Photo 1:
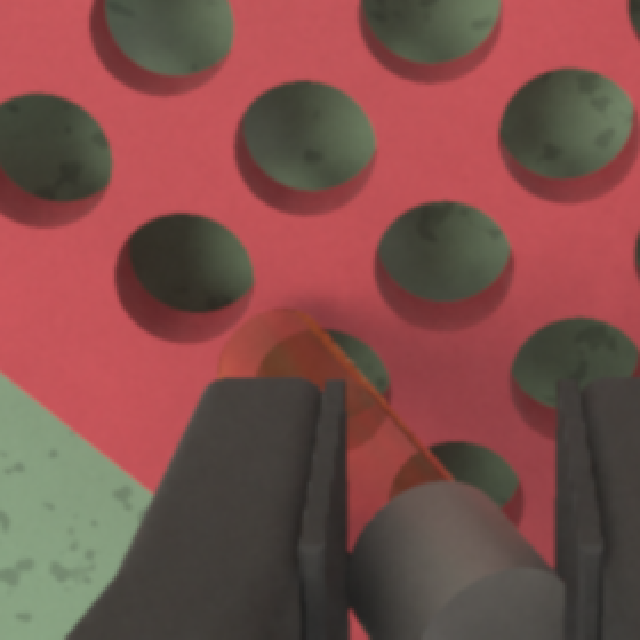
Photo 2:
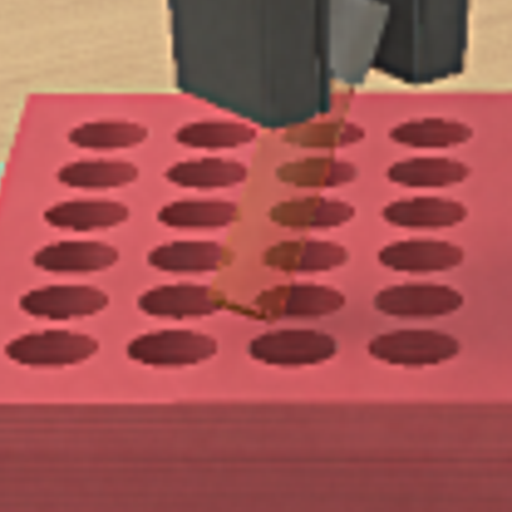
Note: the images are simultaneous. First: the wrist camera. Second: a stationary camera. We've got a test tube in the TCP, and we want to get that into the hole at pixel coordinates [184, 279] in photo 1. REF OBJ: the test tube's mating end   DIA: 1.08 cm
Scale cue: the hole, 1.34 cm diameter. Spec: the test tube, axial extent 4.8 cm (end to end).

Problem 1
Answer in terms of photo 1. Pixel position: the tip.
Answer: (271, 359)

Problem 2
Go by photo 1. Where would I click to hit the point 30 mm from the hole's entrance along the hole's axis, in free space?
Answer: (123, 428)

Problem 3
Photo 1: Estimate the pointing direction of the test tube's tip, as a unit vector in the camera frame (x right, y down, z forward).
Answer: [-0.41, -0.22, 0.88]

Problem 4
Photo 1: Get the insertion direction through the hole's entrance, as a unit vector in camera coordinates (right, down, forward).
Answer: [0.00, -0.22, 0.98]

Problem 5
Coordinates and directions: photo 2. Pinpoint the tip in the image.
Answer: (243, 310)

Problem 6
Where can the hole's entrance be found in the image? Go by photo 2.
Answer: (172, 348)

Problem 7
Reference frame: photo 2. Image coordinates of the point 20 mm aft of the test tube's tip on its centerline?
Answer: (285, 179)

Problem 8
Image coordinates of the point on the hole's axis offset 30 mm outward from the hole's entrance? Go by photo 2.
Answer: (164, 154)

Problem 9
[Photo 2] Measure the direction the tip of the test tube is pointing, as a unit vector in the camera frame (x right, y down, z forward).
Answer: [-0.31, 0.94, 0.14]

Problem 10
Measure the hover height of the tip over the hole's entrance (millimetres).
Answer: 5.2

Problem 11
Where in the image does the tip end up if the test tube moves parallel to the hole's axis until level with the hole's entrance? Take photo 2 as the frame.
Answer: (244, 343)

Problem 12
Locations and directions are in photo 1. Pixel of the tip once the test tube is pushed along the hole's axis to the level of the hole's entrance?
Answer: (276, 335)

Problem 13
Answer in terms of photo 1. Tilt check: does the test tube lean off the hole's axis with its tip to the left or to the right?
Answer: Left

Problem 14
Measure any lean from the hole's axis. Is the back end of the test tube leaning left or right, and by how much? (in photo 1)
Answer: Right, 23°

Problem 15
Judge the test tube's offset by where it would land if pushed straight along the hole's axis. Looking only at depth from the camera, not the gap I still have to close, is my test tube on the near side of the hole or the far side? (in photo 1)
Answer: It's on the far side.

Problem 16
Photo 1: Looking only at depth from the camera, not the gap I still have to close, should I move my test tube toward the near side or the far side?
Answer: Toward the near side.

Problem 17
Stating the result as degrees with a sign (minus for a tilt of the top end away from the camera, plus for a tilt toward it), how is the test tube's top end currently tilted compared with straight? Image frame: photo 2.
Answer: -14°

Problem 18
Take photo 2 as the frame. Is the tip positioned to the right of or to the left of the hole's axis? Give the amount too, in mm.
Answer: 10.4 mm right

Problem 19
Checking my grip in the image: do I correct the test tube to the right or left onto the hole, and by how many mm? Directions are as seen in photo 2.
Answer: Left, 10.4 mm
